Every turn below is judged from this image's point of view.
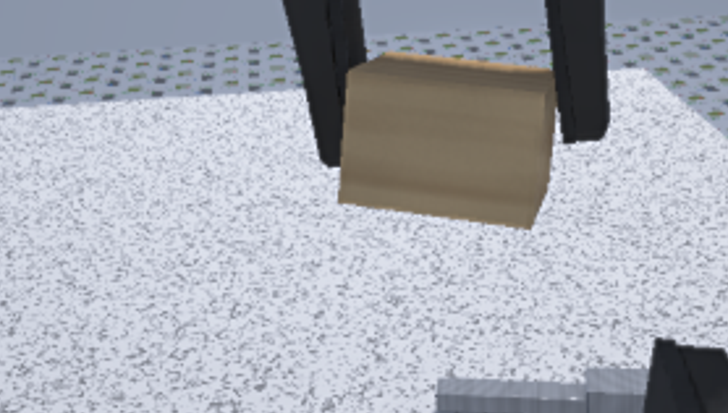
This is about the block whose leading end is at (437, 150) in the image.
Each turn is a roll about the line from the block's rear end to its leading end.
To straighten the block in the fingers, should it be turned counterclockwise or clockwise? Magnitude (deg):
Counterclockwise, 13°
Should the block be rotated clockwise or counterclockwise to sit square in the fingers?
Counterclockwise
